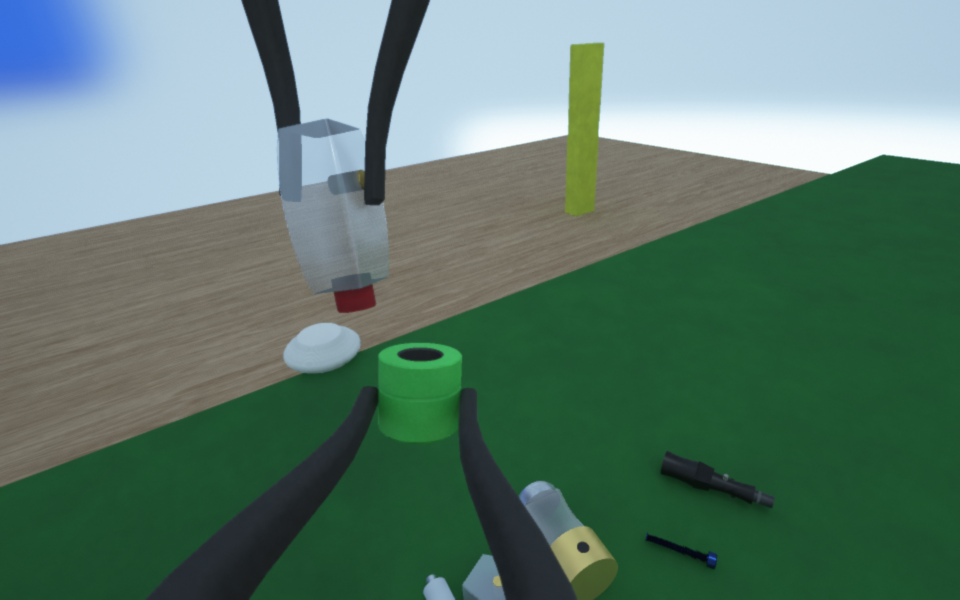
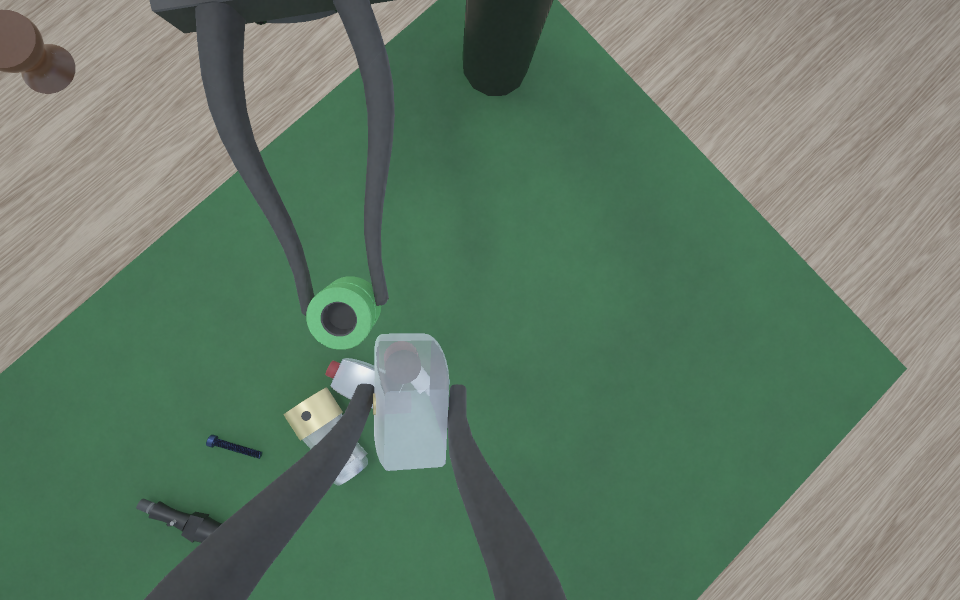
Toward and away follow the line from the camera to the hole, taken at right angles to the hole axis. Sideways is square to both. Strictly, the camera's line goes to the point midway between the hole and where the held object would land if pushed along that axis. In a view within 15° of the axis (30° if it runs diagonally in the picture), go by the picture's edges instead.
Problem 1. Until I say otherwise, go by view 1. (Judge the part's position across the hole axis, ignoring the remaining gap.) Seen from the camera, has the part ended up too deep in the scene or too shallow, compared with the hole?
Too deep

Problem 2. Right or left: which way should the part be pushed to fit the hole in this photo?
It should be pushed to the right.

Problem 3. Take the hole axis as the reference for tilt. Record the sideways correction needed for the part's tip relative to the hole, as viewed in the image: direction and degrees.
Left, 11°

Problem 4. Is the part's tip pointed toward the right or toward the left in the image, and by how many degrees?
Toward the right, 11°

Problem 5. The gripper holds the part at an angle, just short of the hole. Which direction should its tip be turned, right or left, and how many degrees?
Left, 11 degrees

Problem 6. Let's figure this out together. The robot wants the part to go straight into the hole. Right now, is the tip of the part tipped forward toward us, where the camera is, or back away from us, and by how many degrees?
Forward toward us, 4 degrees.

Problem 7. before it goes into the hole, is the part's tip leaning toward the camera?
yes

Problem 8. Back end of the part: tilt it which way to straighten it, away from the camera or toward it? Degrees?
Toward the camera, 4°
